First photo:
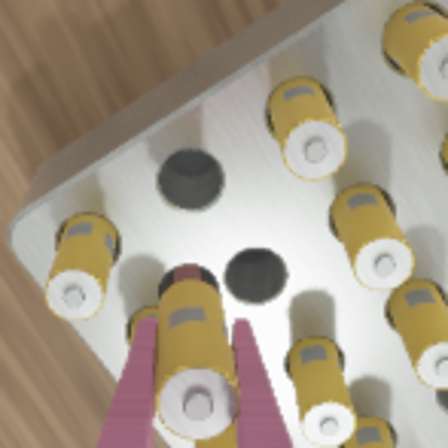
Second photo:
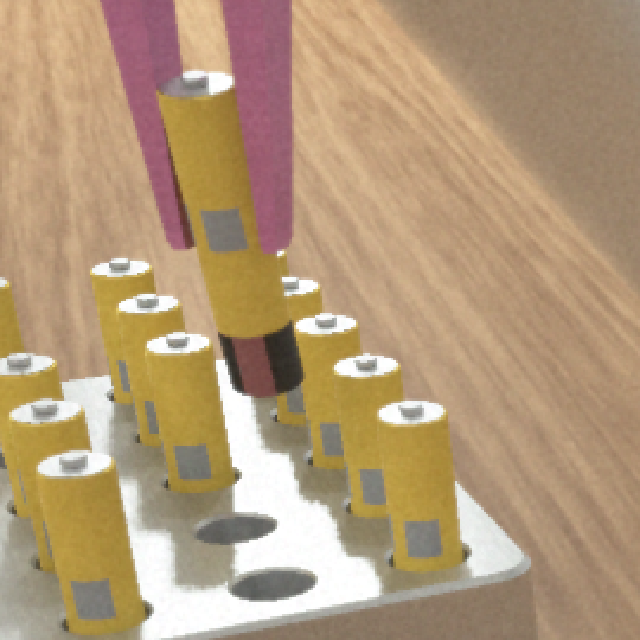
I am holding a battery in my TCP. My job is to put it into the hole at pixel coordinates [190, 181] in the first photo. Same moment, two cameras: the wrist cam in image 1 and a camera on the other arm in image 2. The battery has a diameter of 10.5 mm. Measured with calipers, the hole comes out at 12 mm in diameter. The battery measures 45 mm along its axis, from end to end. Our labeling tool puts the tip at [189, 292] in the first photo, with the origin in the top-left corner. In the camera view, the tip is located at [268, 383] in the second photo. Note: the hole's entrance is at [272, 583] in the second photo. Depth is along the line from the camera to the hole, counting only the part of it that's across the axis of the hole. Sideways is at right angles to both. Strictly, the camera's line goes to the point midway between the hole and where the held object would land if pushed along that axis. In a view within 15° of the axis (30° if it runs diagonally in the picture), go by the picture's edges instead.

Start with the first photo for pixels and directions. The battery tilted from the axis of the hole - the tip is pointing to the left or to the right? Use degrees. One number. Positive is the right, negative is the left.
-1.6

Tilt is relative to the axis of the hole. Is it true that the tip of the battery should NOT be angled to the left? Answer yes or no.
yes

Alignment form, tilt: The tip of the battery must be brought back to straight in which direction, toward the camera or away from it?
The tip must be brought back 7.5° toward the camera.

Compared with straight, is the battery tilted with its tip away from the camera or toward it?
It's tilted with its tip away from the camera.

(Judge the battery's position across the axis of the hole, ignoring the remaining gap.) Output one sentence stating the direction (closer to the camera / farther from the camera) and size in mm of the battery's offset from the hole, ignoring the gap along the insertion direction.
The battery is 10.1 mm farther from the camera.

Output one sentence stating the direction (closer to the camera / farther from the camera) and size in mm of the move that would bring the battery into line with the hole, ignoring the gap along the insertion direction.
Move it 10.1 mm closer to the camera.
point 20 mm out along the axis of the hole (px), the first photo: [189, 219]
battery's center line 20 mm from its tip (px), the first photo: [192, 334]
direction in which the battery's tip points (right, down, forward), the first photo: [-0.03, -0.36, 0.93]
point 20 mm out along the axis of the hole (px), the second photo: [252, 458]
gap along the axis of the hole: 27.8 mm
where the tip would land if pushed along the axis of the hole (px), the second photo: [295, 556]
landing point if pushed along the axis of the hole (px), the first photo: [190, 230]
